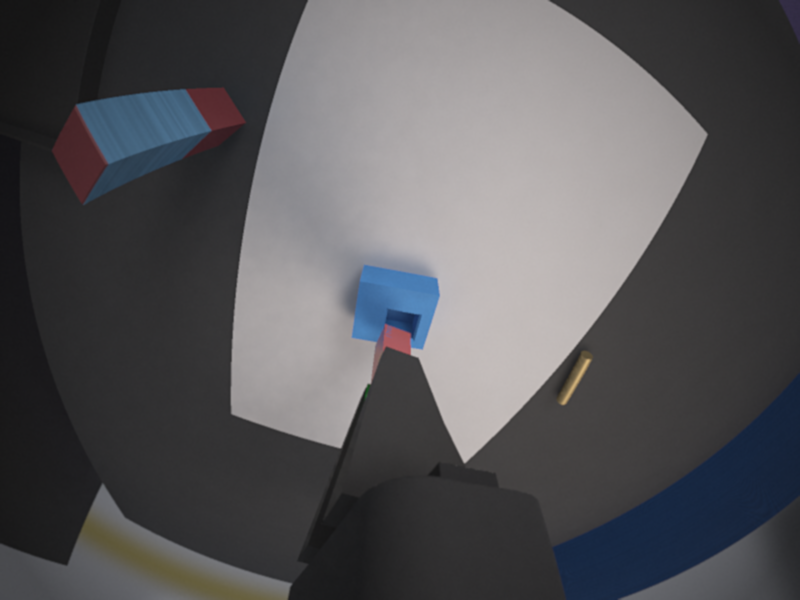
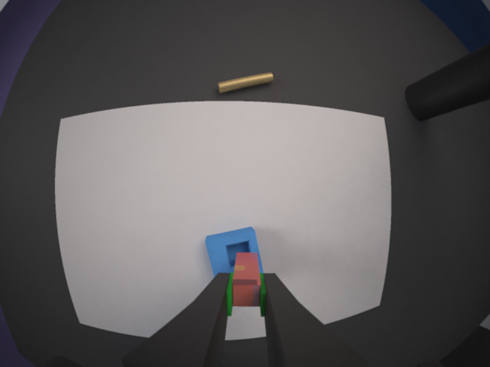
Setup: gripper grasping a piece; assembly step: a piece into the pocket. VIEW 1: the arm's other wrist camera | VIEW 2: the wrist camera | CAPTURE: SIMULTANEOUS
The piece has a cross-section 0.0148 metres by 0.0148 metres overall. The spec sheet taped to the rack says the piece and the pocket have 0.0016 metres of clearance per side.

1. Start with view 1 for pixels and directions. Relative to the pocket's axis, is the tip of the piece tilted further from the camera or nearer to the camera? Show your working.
Tip at (392, 338)
10 mm back along its center line: (392, 348)
If it were straight, that would be at (391, 350)
The difference has a component of 1.9 px nearer to the camera
At about 1.39 px/mm, that's 1.9 / 1.39 = 1.4 mm
Its tail end leans asin(1.4 / 10) = 8° that way, so its tip points further from the camera
=> further
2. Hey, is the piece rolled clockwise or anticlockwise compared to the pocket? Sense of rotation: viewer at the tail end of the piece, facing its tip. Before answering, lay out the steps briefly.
Across its tip, its midline runs from (381, 334) to (403, 343)
Matched to the pocket, that would run from (380, 336) to (404, 340)
So it's rolled about 12° clockwise
=> clockwise
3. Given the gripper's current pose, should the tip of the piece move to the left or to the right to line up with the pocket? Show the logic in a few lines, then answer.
Tip at (392, 338), pocket at (400, 325)
Gap along the axis ≈ 8.5 mm
Pushed straight in, it lands at (393, 329)
Its miss has a component of 7.2 px to the left
Scale that way ≈ 1.75 px/mm
Offset = 7.2 / 1.75 = 4.1 mm
=> right
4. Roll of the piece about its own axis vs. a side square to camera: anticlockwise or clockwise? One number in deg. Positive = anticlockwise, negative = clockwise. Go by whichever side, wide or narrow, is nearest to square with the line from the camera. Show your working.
Across its tip, its midline runs from (381, 334) to (403, 343)
Square to the camera, that would run from (380, 338) to (405, 339)
So it's rolled about 20° clockwise
=> -20
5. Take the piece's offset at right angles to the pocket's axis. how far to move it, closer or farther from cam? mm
closer, 2.9 mm
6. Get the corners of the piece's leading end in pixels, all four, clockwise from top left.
(385, 324), (408, 333), (399, 352), (376, 344)
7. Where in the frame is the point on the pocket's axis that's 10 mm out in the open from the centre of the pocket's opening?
(400, 336)
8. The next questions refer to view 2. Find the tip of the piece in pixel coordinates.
(246, 261)
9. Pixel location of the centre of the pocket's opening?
(240, 254)
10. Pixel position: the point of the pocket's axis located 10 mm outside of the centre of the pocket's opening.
(241, 258)
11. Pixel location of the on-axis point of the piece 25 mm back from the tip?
(246, 275)
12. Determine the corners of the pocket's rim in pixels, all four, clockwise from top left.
(226, 246), (249, 241), (253, 262), (231, 267)
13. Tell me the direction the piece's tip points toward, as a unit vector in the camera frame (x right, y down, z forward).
[0.01, 0.00, 1.00]
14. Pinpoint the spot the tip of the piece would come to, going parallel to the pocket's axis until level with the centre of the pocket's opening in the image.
(245, 257)
